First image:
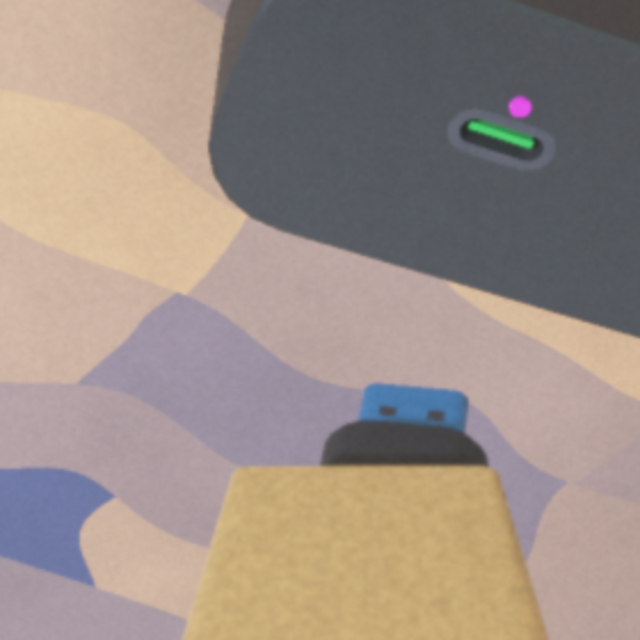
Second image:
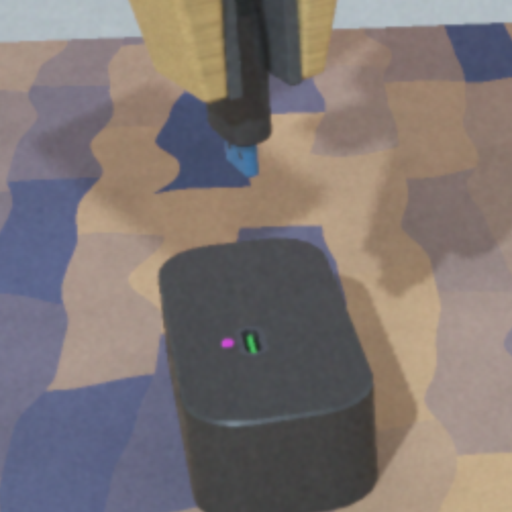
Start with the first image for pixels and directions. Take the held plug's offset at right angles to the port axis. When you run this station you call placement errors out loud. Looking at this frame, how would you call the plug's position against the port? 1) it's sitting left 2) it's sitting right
1
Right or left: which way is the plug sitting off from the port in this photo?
left
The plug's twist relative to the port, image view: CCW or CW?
CCW
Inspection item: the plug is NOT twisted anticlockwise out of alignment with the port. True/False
False
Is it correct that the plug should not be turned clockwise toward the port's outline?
No
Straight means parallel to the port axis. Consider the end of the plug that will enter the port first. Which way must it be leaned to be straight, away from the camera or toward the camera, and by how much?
Toward the camera, 4°
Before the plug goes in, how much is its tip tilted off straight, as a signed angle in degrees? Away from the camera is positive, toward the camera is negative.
+4°
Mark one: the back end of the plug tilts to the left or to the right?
left
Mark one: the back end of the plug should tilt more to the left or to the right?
right
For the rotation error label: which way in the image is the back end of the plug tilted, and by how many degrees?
Left, 7°
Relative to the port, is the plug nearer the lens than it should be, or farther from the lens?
Nearer
